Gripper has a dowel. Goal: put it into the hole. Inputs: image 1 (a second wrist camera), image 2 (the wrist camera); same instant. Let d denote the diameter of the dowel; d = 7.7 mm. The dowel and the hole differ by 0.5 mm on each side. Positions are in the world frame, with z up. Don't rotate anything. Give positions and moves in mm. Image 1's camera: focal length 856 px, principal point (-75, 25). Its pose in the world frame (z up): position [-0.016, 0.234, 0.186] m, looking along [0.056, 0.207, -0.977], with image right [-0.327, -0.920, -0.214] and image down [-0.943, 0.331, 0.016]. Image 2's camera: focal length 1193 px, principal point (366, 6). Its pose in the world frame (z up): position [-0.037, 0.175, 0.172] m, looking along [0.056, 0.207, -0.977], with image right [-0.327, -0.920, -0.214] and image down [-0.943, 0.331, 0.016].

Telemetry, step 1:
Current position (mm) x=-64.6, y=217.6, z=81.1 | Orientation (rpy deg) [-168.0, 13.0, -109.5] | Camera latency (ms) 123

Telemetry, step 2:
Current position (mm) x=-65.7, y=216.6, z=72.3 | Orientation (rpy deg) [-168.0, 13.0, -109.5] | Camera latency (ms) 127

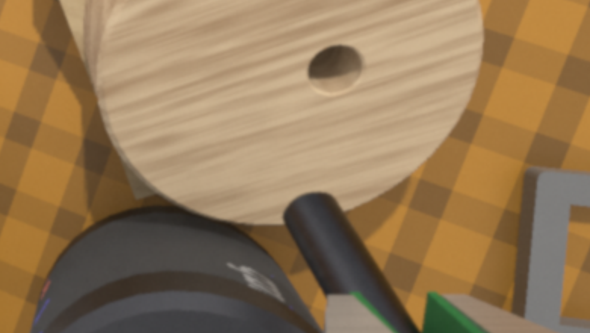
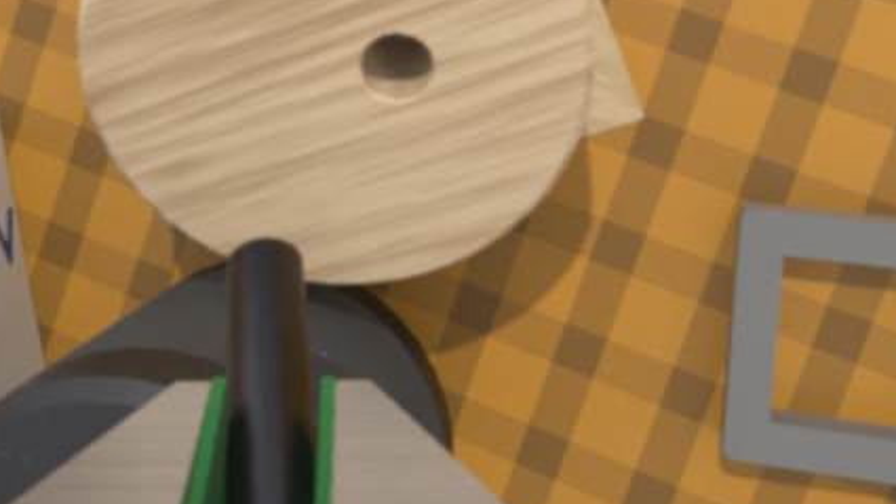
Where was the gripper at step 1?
x=-64.6, y=217.6, z=81.1

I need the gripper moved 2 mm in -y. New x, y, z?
x=-65.7, y=214.6, z=72.3
